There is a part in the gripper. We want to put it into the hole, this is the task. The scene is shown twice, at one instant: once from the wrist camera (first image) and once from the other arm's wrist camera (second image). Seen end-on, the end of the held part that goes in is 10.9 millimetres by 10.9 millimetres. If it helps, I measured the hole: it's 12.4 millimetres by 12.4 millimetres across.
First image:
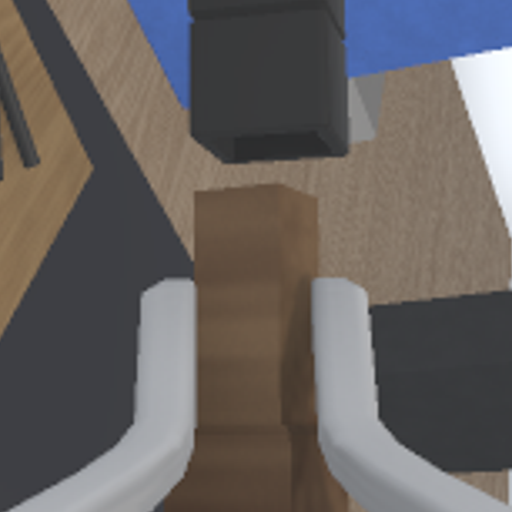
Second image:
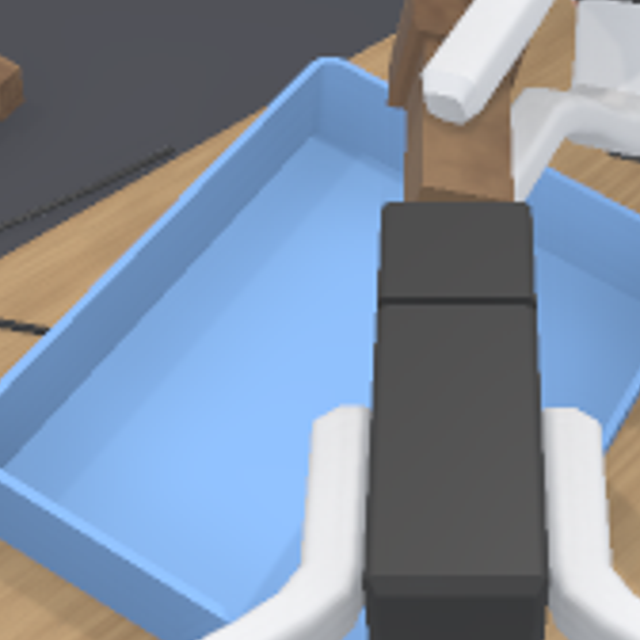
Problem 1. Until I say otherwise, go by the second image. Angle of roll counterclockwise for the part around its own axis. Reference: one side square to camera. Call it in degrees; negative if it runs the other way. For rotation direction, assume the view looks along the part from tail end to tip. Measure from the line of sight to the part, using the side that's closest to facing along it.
14

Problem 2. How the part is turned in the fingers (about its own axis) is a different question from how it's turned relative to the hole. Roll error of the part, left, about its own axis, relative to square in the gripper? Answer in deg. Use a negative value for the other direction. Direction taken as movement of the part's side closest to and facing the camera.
-27

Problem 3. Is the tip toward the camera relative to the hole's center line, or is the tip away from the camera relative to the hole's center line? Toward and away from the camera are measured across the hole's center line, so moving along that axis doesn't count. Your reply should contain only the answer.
Away

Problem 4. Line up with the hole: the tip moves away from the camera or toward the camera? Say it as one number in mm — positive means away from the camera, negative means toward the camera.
-2.0

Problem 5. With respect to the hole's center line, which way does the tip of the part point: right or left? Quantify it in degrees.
0 degrees

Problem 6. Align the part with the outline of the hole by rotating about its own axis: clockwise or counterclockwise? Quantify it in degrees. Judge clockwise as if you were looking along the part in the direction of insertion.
Clockwise, 14 degrees

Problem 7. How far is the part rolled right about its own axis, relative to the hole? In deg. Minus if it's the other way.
14

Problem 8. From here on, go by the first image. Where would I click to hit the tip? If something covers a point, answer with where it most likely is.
(257, 194)

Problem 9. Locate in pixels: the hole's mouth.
(272, 147)

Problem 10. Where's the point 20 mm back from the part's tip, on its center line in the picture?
(257, 367)

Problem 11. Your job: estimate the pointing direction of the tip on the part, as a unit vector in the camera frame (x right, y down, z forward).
[0.00, -0.97, 0.25]

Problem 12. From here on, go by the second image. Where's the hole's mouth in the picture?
(456, 250)

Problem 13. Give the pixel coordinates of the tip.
(456, 225)

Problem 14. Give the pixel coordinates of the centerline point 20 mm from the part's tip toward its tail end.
(456, 112)

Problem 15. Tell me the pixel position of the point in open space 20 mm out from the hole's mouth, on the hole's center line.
(456, 129)

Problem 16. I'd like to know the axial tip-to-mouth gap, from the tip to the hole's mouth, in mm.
5.6 mm

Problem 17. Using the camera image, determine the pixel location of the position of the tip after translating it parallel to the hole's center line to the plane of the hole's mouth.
(456, 261)

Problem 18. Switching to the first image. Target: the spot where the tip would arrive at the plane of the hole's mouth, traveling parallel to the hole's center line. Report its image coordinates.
(256, 148)

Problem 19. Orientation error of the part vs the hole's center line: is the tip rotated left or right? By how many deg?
Right, 1 degree
